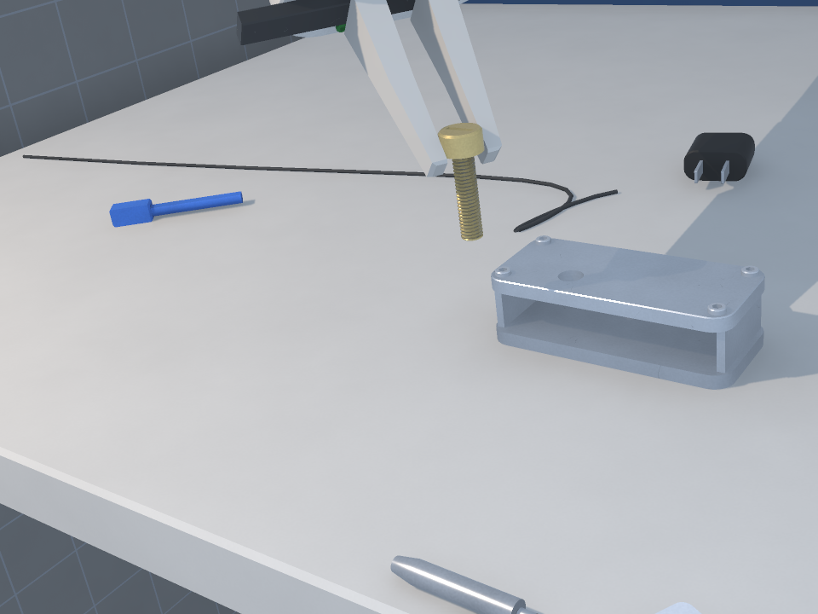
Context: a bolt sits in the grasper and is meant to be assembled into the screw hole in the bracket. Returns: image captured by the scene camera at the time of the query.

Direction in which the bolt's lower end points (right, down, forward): [0.13, 0.89, 0.44]
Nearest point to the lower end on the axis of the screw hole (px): (566, 213)
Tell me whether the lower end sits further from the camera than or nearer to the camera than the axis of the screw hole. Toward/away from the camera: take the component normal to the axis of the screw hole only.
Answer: Nearer
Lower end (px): (472, 236)
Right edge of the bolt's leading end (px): (483, 235)
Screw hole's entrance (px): (570, 275)
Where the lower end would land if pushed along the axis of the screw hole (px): (479, 300)
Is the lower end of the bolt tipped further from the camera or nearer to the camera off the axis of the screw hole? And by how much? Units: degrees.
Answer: 0.2° further
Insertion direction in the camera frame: [0.13, 0.89, 0.44]
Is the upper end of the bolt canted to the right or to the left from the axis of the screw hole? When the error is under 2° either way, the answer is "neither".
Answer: neither
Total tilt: 0.5°
